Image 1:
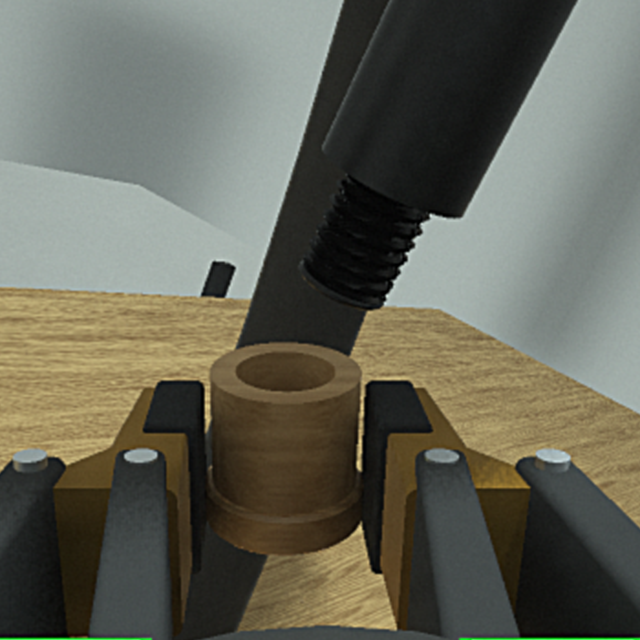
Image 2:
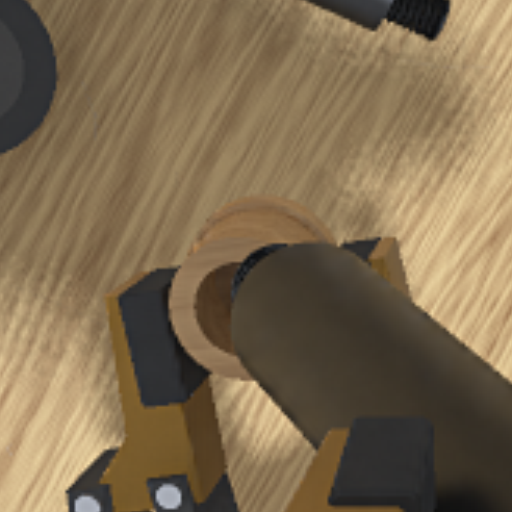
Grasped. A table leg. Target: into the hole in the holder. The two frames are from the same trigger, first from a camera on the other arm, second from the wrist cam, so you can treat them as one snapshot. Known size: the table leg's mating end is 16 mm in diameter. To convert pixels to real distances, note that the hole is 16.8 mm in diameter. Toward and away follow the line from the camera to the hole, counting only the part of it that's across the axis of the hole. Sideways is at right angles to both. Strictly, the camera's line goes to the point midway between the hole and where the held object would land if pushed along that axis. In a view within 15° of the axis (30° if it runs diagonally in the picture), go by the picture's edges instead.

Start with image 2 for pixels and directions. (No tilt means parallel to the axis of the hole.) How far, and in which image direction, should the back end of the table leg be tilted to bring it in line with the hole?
19° to the left
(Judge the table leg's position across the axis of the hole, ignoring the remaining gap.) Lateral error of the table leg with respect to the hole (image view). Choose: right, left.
Right
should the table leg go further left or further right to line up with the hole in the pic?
further left
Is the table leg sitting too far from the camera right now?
No
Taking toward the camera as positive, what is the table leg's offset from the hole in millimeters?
10.2 mm
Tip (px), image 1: x=340, y=287
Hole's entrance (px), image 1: x=285, y=370
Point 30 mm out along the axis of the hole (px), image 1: x=288, y=188
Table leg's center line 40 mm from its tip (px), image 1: x=458, y=47
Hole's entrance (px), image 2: x=243, y=310
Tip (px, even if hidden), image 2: x=277, y=289
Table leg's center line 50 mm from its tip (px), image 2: x=372, y=381
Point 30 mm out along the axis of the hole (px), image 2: x=210, y=363
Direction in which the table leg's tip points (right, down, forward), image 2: [-0.40, -0.37, 0.84]
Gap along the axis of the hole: 12.6 mm
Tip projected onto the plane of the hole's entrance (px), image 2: x=288, y=270
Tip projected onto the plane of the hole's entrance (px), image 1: x=337, y=357
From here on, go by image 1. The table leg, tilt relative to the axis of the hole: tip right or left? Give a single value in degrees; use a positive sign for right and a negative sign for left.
-23
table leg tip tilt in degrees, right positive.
-23
